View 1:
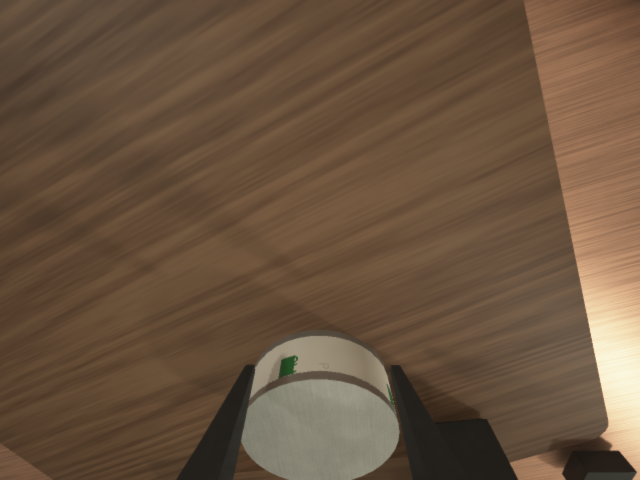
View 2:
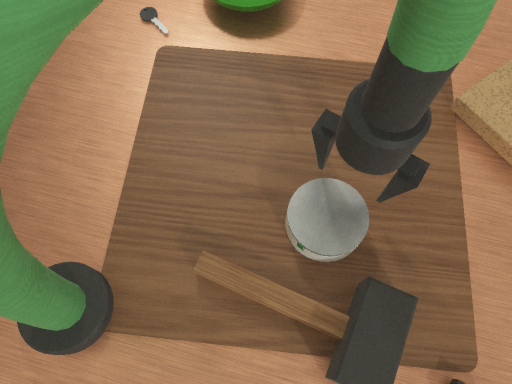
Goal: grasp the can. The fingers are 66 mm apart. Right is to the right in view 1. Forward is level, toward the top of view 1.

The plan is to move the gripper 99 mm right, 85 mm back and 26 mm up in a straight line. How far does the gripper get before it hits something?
About 12 mm
